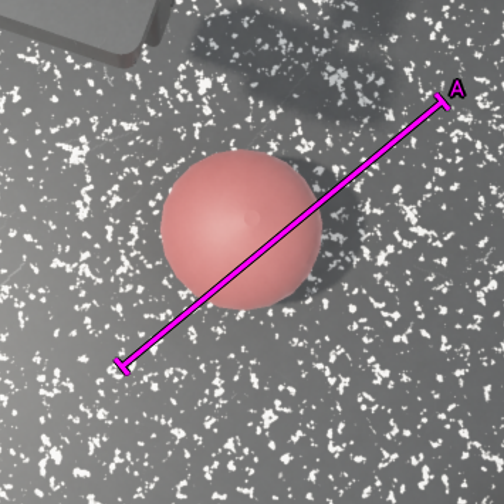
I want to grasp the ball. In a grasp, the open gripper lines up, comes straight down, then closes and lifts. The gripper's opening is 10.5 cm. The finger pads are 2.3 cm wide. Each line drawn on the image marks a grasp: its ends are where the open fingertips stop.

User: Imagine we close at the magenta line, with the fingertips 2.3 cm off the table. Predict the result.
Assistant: It's held firmly, and lifts cleanly.
